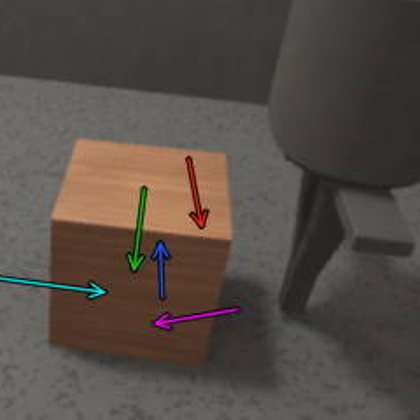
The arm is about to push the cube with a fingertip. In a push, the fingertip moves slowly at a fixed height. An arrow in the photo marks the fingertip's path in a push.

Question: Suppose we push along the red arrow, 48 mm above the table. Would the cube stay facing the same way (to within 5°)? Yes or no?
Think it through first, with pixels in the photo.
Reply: The push goes from [188, 158] to [201, 226].
In the photo, it goes mostly down.
The center of mass is at [137, 248]. Projected to the push's height, it's at [141, 219].
The push's line passes right of the center of mass.
Pushing down, right of the center of mass, turns it clockwise.
Answer: No
